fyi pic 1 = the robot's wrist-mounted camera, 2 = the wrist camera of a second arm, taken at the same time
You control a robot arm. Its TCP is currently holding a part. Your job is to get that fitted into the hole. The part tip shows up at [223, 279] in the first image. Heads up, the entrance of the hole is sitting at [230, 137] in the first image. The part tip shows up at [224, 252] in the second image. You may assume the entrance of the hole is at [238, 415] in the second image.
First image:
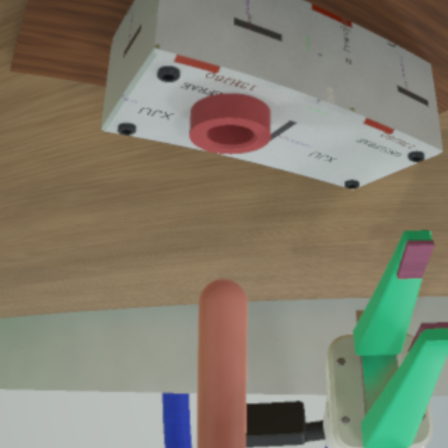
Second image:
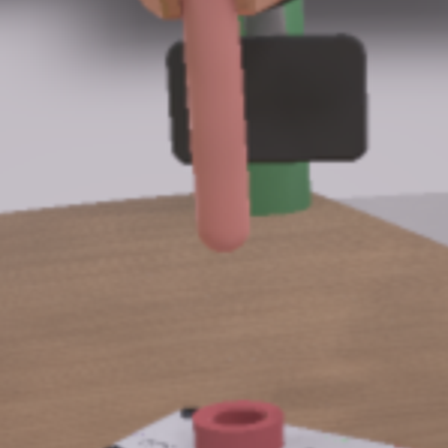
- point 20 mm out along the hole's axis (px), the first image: [228, 215]
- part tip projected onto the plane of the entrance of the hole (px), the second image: [233, 415]
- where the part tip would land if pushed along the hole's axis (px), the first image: [226, 137]
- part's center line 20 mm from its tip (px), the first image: [222, 370]
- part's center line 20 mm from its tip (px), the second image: [219, 153]
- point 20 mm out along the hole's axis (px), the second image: [233, 323]
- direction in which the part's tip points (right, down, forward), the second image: [0.07, 0.92, 0.38]
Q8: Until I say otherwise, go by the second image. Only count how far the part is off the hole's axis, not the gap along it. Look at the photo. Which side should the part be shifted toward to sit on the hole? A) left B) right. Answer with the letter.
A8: B
